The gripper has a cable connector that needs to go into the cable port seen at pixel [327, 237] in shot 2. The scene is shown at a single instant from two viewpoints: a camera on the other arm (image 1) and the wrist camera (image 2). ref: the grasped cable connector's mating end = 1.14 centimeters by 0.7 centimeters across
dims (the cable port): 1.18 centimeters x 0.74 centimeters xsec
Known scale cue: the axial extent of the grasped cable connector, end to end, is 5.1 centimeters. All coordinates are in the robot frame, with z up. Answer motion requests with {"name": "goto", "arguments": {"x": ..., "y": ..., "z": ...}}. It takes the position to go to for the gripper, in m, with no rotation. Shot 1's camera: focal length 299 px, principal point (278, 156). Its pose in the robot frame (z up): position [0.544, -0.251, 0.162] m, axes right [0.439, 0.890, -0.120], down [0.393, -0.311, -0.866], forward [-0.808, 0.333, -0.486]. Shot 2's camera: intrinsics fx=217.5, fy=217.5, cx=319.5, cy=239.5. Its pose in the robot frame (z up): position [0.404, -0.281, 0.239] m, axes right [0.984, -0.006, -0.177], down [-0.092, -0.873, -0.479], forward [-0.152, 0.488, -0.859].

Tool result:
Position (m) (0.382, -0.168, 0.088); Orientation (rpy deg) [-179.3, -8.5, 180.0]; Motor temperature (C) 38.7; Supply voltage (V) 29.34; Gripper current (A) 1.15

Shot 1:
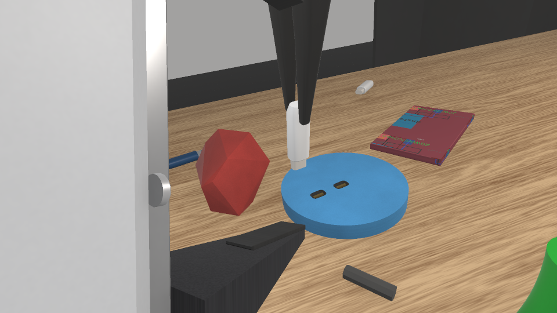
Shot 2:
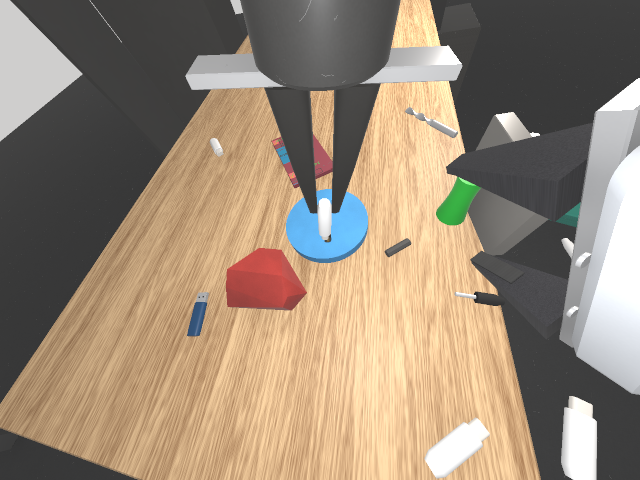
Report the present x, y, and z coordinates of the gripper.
(0.382, -0.168, 0.088)

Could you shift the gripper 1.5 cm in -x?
{"name": "goto", "arguments": {"x": 0.367, "y": -0.168, "z": 0.088}}
